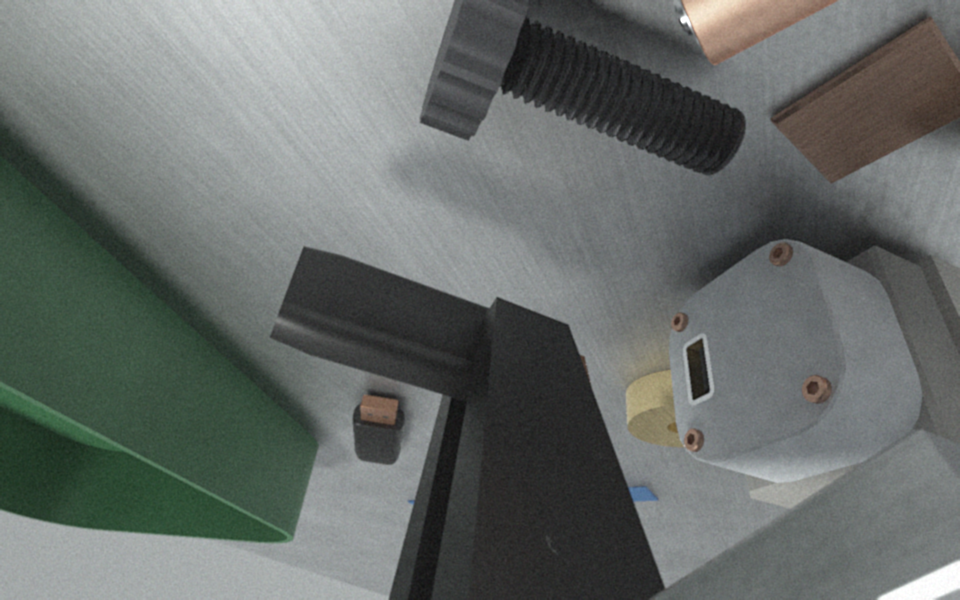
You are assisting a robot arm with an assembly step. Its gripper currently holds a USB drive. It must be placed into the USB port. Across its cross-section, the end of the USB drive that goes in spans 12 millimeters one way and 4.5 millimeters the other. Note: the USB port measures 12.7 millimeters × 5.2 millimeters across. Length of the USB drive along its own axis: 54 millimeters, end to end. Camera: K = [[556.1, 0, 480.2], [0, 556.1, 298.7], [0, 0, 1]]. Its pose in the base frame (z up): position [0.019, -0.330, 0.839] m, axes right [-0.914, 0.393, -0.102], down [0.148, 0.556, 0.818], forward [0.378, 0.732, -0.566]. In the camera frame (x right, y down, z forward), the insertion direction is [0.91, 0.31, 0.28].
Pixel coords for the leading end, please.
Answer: (584, 387)
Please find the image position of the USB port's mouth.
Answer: (697, 368)
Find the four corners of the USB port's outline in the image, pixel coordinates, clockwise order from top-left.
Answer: (685, 347), (703, 337), (711, 392), (692, 401)
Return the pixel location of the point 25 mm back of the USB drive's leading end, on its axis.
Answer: (458, 346)
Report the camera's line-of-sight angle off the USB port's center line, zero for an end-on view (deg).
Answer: 52°
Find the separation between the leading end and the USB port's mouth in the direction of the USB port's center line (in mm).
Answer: 27.4 mm
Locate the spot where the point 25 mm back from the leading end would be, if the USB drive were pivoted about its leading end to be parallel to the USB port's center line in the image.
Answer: (456, 348)
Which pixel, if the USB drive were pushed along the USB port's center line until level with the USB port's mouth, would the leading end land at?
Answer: (705, 424)
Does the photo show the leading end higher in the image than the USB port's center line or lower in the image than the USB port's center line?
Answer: Lower
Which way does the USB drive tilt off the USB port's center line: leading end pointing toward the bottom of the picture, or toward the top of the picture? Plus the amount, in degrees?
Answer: Down, 1°
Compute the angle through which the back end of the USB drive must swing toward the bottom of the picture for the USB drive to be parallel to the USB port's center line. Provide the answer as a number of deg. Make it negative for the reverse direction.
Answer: 1
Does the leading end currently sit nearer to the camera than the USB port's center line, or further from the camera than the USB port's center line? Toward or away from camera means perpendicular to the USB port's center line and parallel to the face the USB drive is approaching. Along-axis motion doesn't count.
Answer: Nearer
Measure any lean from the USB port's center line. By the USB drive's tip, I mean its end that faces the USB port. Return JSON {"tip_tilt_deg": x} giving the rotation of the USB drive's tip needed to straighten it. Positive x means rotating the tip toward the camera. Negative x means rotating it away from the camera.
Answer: {"tip_tilt_deg": 2}
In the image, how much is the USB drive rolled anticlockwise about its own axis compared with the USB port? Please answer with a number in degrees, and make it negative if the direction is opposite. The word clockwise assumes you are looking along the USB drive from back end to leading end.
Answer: 17
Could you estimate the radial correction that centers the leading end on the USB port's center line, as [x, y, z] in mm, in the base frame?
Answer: [0.0, 0.0, -12.2]
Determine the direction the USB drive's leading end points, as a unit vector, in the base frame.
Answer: [-0.65, 0.76, 0.00]
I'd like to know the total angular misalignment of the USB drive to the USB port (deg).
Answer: 2°
